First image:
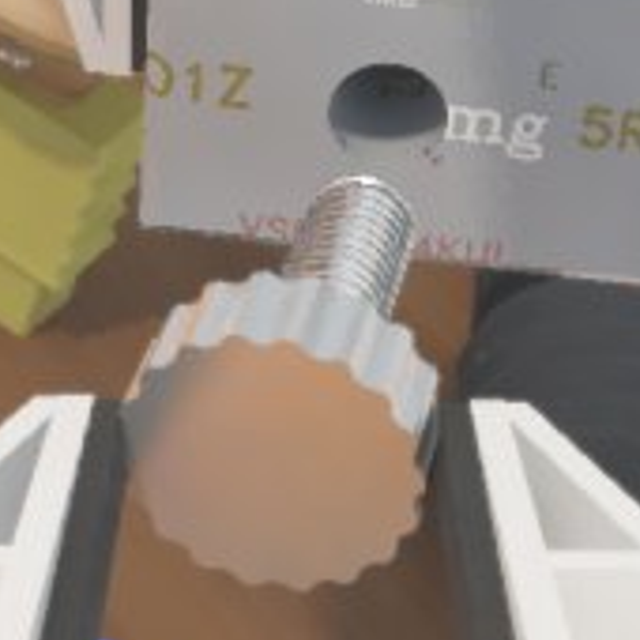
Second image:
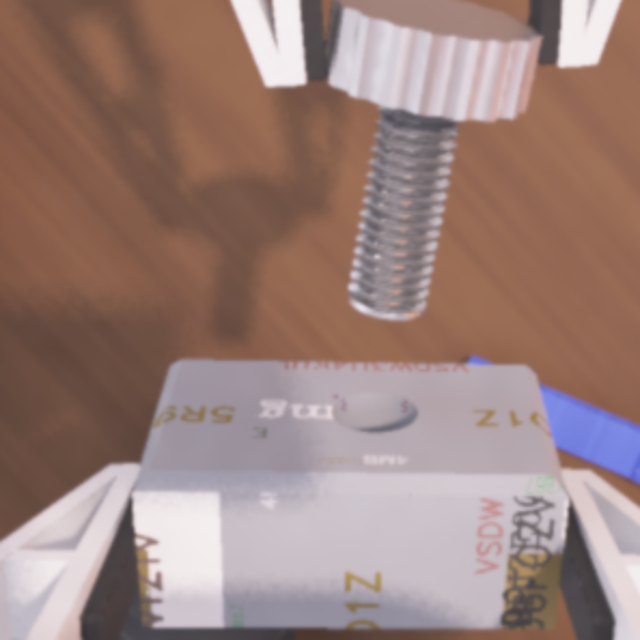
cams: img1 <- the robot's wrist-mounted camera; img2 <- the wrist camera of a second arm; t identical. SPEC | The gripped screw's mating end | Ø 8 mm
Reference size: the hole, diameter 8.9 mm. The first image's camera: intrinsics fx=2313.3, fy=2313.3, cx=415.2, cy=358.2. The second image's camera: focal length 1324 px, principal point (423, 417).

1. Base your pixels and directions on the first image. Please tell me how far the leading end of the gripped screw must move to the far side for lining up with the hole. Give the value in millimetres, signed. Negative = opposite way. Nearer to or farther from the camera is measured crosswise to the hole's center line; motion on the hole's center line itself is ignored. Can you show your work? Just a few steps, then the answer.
The first image: tip at (363, 221), hole at (387, 116)
The second image: tip at (385, 304), hole at (374, 412)
Let g be the gap along the axis, d the offset away from the first image's camera, and s the offset to the right in the first image
s ≈ -0.9 mm
In the first image it looks 7.5 mm out along the axis: 0.5 g + 0.87 d = 7.5
In the second image it looks 10.8 mm out along the axis: 0.89 g + 0.46 d - 0.01 s = 10.8
Solving: g = 10.9 mm, d = 2.4 mm
Answer: -2.4
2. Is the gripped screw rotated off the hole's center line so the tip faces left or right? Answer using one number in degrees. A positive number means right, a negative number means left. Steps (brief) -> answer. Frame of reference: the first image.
Tip at (363, 221)
20 mm back along its center line: (300, 384)
If it were straight, that would be at (344, 390)
The difference has a component of 43.8 px left
At about 15.82 px/mm, that's 43.8 / 15.82 = 2.8 mm
Its tail end leans asin(2.8 / 20) = 8° that way, so its tip points right
Answer: 8
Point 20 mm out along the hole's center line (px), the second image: (378, 225)
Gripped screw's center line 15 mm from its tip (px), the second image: (411, 160)
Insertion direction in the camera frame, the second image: [-0.04, 0.89, 0.46]
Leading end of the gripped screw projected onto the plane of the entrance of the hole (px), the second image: (383, 401)
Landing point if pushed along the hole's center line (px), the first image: (372, 142)
